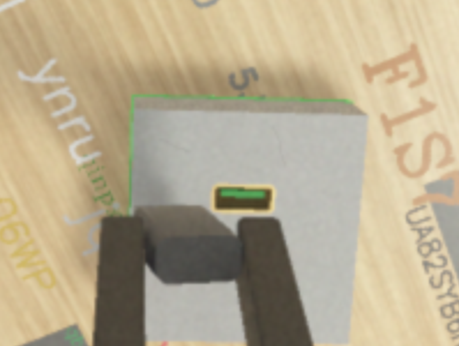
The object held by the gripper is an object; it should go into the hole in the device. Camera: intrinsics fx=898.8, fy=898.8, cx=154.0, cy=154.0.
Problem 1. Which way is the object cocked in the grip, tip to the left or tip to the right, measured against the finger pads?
Left
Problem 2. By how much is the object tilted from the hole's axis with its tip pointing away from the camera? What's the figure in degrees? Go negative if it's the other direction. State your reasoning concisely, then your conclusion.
Tip at [159, 214]
30 mm back along its center line: [188, 247]
If it were straight, that would be at [164, 263]
The difference has a component of 9.4 px nearer to the camera
At about 5.11 px/mm, that's 9.4 / 5.11 = 1.8 mm
Its back end leans asin(1.8 / 30) = 3° that way, so its tip points further from the camera
Final answer: 3
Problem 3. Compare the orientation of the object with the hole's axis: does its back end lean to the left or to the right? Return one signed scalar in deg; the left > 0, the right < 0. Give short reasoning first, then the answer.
Tip at [159, 214]
30 mm back along its center line: [188, 247]
If it were straight, that would be at [164, 263]
The difference has a component of 27.4 px to the right
At about 5.39 px/mm, that's 27.4 / 5.39 = 5.1 mm
Its back end leans asin(5.1 / 30) = 10° that way, so its tip points to the left
Final answer: -10
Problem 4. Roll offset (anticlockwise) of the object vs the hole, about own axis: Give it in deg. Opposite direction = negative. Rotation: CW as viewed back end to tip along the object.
1
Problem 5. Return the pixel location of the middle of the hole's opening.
[243, 198]
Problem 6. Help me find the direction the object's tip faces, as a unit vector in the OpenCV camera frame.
[-0.17, -0.13, 0.98]
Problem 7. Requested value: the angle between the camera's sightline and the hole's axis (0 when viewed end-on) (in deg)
18 deg
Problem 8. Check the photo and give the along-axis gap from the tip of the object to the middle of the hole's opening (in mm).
4.8 mm
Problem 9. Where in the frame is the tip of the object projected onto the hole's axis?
[245, 205]
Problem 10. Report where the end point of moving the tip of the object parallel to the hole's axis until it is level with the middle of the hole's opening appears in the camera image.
[159, 208]
